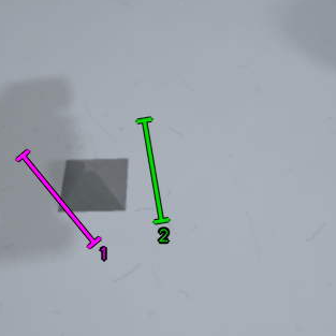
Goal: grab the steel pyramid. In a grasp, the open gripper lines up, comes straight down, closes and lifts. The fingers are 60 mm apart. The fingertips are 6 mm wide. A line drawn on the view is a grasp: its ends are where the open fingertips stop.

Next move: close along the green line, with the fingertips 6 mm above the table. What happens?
The fingers miss it, and close on air.
